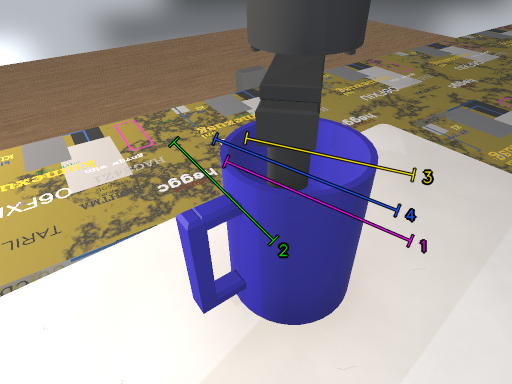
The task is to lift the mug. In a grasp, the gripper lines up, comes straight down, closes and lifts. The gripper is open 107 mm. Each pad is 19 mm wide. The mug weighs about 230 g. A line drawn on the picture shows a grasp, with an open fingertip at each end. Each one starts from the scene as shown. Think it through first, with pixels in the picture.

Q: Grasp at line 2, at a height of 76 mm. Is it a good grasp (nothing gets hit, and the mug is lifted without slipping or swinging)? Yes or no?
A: Open fingertips: (173, 142) and (273, 240)
Way in: clear.
The fingers overlap it by 19 mm from their tips.
Width at the pads: 20 mm
Once gripped, the pads press on it head-on.
Weight: about 230 g
Center of mass: (284, 231), 28 mm horizontally from the middle of where it's gripped
The pads can hold that.
Answer: Yes

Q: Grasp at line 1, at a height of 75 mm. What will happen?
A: Open fingertips: (226, 161) and (410, 240)
Way in: clear.
The fingers overlap it by 21 mm from their tips.
Width at the pads: 76 mm
Once gripped, the pads press on it head-on.
Weight: about 230 g
Center of mass: (284, 231), 1 mm horizontally from the middle of where it's gripped
The pads can hold that.
Answer: It's held firmly, and lifts cleanly.

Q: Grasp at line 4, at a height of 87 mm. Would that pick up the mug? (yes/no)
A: Open fingertips: (215, 138) and (397, 210)
Way in: clear.
The fingers overlap it by 9 mm from their tips.
Width at the pads: 76 mm
Once gripped, the pads press on it head-on.
Weight: about 230 g
Center of mass: (284, 231), 1 mm horizontally from the middle of where it's gripped
The pads can hold that.
Answer: yes
